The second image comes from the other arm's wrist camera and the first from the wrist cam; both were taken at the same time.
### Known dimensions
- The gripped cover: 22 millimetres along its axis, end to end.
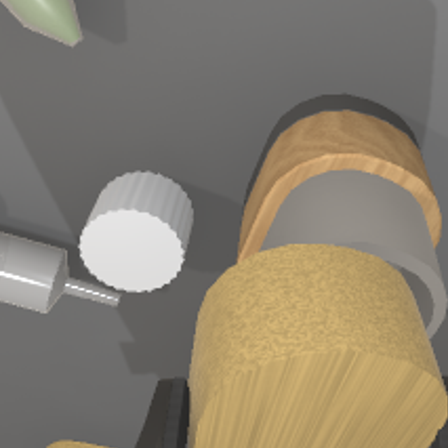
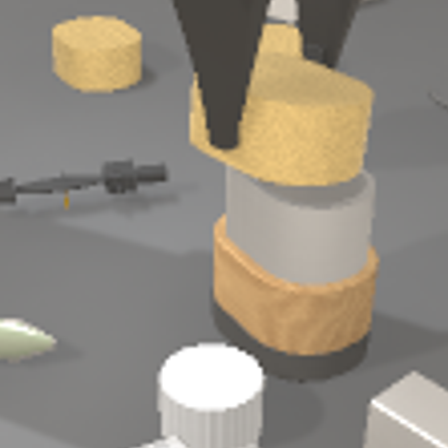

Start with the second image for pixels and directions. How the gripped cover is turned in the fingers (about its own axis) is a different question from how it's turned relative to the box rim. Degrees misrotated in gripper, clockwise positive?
+15°
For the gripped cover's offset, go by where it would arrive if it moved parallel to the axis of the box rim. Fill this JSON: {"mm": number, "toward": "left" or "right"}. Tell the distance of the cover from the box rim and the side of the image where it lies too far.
{"mm": 7.7, "toward": "left"}
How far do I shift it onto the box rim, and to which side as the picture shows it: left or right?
7.7 mm to the right
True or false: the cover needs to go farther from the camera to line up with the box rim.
True
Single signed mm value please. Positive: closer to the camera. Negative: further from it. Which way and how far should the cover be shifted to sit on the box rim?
-5.4
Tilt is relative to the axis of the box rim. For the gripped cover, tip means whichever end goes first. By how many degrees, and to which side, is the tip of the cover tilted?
3° to the left
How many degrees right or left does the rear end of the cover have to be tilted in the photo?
3° left.
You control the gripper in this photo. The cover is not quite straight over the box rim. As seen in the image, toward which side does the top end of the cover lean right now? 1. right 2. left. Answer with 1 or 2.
1
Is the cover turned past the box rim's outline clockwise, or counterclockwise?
counterclockwise
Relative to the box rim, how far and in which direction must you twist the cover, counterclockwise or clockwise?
Twist it 8° clockwise.
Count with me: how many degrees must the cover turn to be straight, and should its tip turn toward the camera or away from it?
6 degrees, away from the camera.
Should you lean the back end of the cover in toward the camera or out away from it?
toward
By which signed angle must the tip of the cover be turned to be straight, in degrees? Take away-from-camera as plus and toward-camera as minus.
+6°
